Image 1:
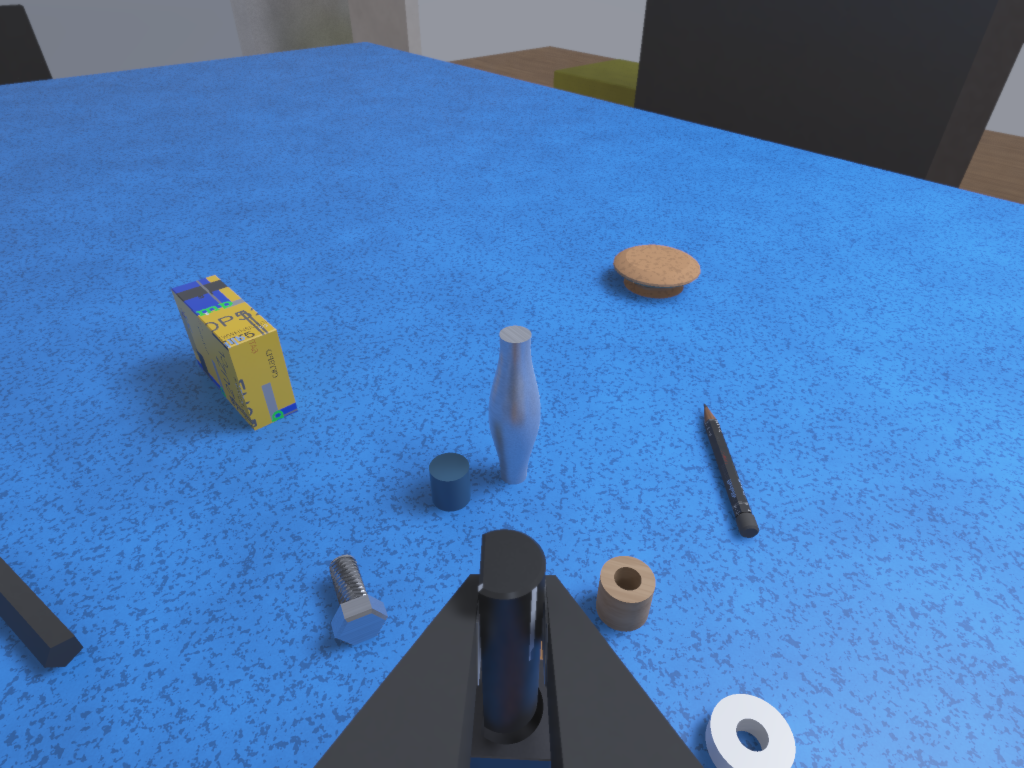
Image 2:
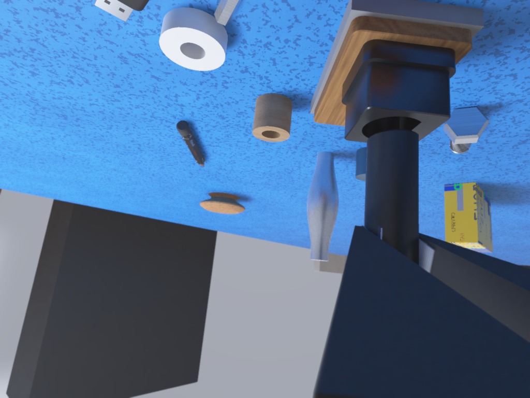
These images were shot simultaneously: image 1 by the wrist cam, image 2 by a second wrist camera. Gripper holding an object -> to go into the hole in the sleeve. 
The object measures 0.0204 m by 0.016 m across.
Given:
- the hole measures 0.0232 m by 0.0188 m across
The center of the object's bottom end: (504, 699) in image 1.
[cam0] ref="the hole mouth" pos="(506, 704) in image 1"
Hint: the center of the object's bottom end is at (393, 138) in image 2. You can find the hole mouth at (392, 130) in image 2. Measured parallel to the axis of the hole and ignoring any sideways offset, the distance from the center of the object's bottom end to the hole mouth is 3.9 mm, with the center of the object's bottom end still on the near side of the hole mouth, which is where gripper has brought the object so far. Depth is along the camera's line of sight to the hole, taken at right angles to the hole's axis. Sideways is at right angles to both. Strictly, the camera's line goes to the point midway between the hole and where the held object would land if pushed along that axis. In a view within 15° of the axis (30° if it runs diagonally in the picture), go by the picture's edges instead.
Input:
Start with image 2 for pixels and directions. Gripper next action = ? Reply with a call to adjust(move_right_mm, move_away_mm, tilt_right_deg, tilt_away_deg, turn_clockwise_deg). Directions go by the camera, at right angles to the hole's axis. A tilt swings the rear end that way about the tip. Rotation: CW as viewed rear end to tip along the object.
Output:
adjust(-0.7, 0.2, 0, 0, 2)

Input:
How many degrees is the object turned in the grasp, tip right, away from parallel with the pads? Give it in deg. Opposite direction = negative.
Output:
0
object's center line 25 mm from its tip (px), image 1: (504, 657)
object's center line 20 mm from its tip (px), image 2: (393, 187)
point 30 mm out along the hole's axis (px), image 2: (390, 203)
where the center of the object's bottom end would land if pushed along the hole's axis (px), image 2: (394, 129)
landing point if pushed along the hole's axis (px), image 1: (504, 706)
